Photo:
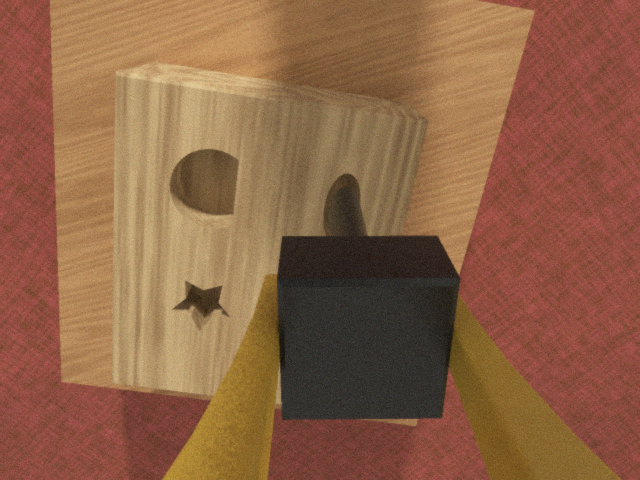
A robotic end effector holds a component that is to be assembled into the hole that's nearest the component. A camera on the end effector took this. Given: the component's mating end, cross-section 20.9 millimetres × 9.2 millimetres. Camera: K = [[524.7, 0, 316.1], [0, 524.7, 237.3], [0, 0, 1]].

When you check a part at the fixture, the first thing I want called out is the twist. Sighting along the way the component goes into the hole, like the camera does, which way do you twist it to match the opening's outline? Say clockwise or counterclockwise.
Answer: clockwise
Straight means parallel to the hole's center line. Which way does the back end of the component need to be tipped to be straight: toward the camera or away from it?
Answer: The back end needs to be tipped toward the camera.
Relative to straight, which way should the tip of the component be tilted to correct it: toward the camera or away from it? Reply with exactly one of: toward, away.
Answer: away
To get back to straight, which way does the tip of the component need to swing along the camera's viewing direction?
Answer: Away from the camera
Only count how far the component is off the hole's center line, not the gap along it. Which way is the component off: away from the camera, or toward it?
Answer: toward
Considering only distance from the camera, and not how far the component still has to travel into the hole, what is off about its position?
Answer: It is too close to the camera
